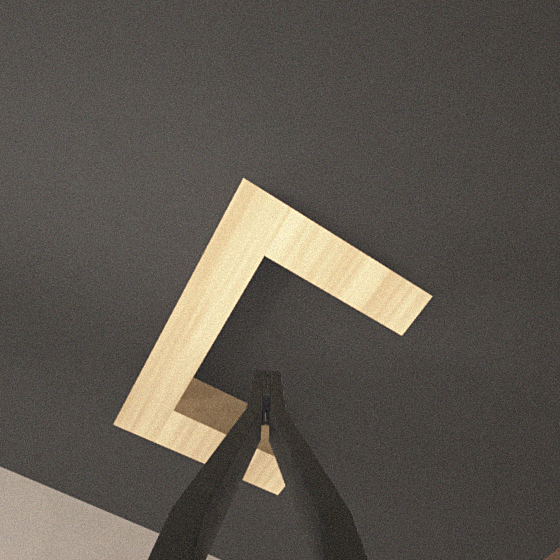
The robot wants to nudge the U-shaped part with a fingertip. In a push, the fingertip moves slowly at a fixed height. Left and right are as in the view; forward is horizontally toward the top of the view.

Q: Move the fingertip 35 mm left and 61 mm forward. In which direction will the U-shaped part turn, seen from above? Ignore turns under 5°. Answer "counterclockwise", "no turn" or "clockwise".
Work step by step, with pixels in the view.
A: The push goes from [267, 385] to [197, 283].
In the view, it goes mostly up.
The center of mass is at [245, 338]. Projected to the push's height, it's at [243, 347].
The push's line passes through the center of mass.
Pushing up, through the center of mass, slides it with almost no turn.
Answer: no turn

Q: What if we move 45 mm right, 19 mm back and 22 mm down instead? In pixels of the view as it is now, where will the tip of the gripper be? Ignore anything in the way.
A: [334, 387]

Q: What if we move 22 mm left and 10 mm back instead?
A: [229, 401]
